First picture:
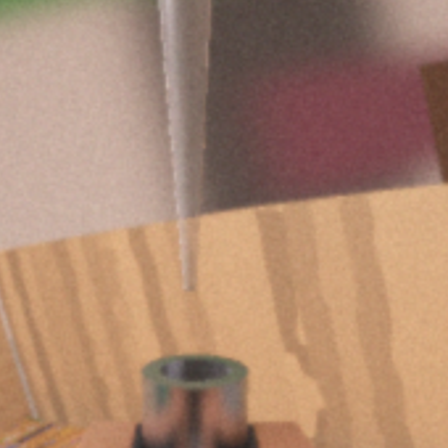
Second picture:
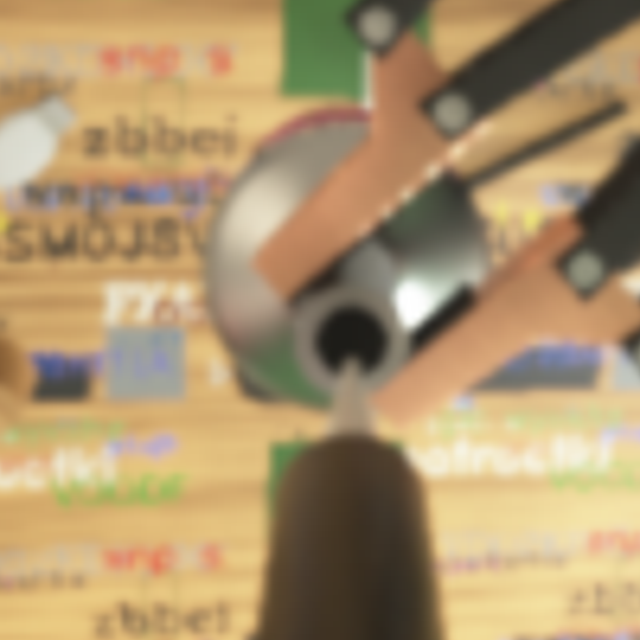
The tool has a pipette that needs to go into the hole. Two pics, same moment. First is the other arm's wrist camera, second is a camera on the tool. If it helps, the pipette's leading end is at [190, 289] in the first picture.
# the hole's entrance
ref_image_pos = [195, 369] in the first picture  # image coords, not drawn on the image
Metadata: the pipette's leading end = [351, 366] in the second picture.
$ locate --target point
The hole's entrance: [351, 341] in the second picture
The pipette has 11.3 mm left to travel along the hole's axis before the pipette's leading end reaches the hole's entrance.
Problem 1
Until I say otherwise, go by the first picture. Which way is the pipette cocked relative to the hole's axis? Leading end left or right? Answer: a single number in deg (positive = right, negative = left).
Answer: 1
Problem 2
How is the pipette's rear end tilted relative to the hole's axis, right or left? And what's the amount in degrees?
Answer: Left, 1°
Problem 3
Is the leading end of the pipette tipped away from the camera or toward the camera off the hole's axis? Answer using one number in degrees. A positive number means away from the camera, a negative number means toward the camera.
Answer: -2
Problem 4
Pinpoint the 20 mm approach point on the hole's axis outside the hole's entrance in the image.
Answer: [195, 226]
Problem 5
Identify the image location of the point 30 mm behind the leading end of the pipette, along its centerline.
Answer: [186, 67]
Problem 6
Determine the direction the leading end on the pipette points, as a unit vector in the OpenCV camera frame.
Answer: [0.02, 0.97, 0.25]
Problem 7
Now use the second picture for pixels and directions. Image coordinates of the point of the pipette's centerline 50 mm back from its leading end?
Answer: [351, 488]
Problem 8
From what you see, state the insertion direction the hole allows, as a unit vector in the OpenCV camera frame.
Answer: [-0.02, -0.27, 0.96]
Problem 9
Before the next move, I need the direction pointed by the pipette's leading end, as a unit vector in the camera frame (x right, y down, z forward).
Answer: [-0.01, -0.30, 0.95]
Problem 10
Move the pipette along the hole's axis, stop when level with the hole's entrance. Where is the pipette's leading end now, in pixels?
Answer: [350, 349]
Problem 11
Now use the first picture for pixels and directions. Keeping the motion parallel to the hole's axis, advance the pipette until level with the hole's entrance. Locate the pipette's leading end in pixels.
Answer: [190, 368]
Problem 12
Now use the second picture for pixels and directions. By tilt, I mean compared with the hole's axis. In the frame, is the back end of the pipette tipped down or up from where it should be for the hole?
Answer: down
